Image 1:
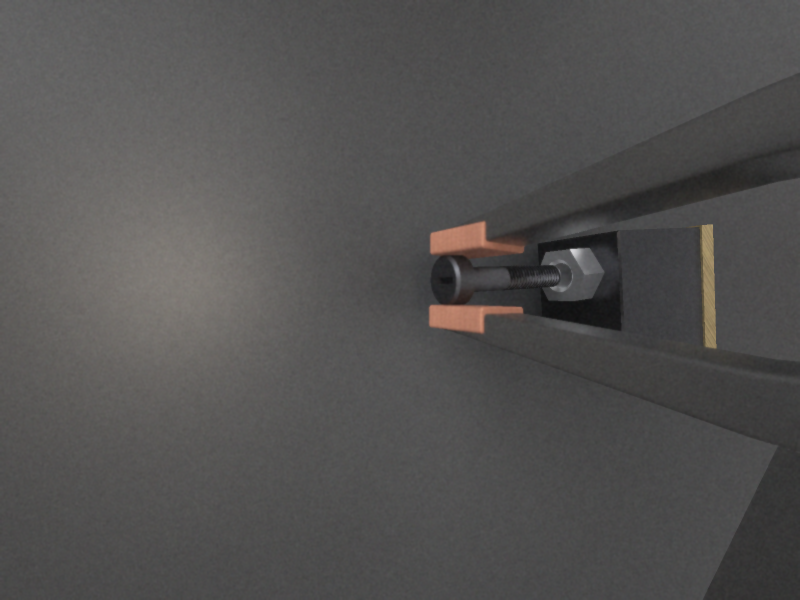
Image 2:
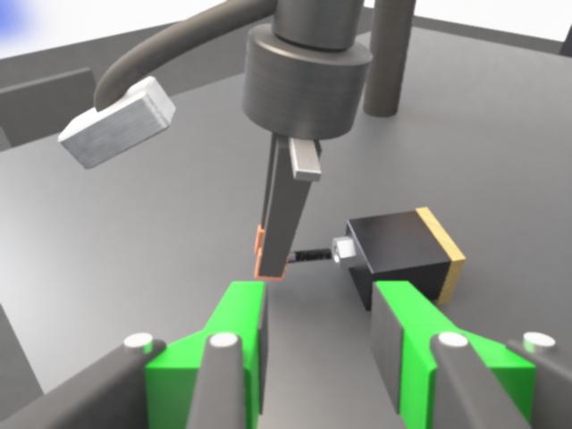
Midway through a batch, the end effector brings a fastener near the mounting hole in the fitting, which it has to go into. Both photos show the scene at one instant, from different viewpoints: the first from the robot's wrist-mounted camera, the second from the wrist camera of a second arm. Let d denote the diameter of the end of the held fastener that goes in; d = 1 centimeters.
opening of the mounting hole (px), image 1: (558, 275)
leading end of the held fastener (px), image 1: (552, 276)
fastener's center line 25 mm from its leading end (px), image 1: (509, 277)
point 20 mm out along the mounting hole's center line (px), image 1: (524, 279)
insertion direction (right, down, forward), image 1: [0.90, -0.11, 0.41]
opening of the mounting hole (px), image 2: (336, 253)
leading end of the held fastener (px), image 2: (330, 253)
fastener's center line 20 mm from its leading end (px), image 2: (306, 255)
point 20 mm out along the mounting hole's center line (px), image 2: (312, 257)
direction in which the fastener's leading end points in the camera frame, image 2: [0.99, -0.07, 0.11]
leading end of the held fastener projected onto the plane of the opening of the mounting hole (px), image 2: (336, 252)
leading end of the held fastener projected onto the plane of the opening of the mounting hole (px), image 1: (559, 275)

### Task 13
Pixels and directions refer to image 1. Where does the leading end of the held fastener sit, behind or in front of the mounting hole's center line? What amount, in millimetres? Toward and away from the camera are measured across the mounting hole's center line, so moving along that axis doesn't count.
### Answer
0.5 mm in front

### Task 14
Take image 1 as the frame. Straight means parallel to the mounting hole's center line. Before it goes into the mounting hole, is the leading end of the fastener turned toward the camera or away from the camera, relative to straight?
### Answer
away

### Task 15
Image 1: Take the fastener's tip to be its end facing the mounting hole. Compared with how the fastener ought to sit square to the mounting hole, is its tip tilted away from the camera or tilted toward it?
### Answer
Away from the camera

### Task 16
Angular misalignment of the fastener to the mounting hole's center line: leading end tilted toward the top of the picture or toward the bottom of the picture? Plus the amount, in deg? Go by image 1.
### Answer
2.7° down

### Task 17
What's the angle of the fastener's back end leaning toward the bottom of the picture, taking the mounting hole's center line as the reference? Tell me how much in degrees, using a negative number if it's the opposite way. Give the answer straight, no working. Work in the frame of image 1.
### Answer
-2.7

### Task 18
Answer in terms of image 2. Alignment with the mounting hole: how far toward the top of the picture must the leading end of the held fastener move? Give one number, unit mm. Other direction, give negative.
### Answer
-0.5
